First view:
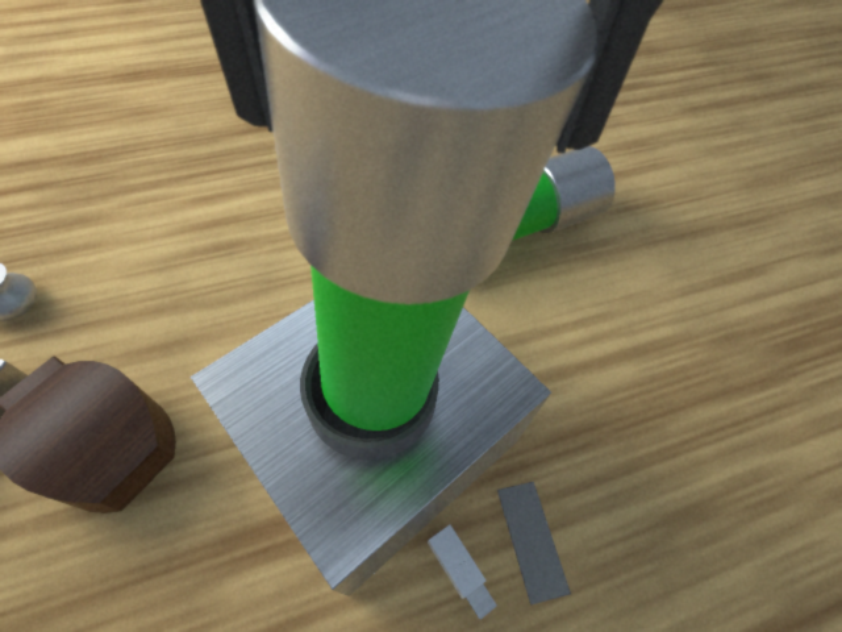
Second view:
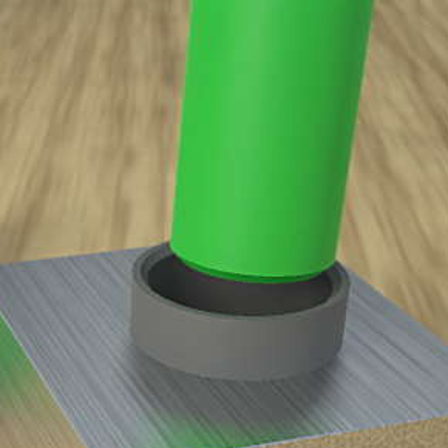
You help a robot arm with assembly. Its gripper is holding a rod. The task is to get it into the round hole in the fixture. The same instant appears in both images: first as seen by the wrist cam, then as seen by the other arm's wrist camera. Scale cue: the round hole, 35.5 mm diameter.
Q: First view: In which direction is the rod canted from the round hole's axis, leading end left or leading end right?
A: left
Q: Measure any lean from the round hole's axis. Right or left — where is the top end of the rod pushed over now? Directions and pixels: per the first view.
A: It is pushed over to the right.
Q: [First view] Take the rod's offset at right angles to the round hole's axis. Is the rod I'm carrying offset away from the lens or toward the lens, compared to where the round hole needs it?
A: It's offset toward the lens.
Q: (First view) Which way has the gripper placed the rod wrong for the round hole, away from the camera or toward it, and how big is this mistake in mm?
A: Toward the camera, 1.7 mm.
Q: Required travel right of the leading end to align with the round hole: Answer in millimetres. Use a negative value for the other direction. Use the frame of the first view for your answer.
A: -1.7
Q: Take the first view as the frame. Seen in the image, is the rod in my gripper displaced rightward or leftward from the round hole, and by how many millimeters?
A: Rightward, 1.7 mm
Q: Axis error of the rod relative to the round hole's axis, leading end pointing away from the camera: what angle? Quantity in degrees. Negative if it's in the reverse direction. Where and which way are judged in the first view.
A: 1
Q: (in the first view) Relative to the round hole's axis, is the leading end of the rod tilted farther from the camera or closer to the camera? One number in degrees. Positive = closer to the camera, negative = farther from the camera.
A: -1
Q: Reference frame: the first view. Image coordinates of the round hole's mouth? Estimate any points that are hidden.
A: (370, 379)
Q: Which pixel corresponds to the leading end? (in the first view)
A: (376, 380)
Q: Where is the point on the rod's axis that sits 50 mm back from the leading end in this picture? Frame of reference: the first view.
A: (390, 284)
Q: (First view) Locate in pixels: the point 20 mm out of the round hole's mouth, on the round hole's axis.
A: (366, 348)
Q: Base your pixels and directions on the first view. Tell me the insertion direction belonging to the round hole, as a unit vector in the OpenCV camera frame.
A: [-0.05, 0.52, 0.85]
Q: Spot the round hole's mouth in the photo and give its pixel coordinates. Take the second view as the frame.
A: (240, 273)
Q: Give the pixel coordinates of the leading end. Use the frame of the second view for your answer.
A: (251, 259)
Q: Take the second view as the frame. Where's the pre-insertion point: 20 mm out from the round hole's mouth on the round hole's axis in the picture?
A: (248, 172)
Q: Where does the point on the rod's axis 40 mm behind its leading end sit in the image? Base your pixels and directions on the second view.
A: (276, 42)
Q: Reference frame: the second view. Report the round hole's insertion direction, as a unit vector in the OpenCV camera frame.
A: [0.00, 0.85, 0.52]
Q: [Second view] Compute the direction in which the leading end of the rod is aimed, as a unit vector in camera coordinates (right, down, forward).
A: [-0.05, 0.89, 0.45]
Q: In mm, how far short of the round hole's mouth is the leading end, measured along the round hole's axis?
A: 2.4 mm
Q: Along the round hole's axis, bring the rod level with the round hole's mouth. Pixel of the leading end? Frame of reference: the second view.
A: (250, 271)
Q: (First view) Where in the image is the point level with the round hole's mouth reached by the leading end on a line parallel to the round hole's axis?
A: (376, 383)
